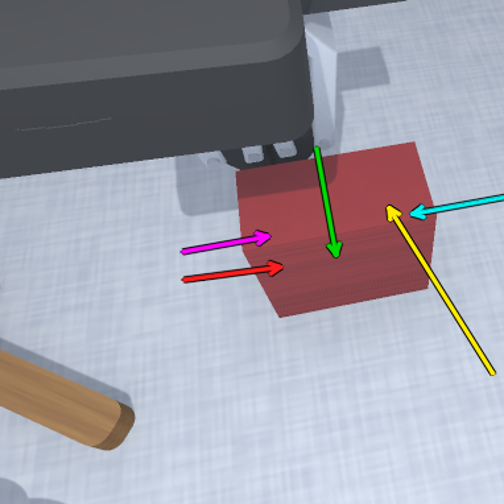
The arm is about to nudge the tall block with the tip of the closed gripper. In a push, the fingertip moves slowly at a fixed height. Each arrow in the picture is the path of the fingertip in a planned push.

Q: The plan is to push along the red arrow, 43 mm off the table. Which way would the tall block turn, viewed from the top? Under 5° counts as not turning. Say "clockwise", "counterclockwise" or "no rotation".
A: counterclockwise
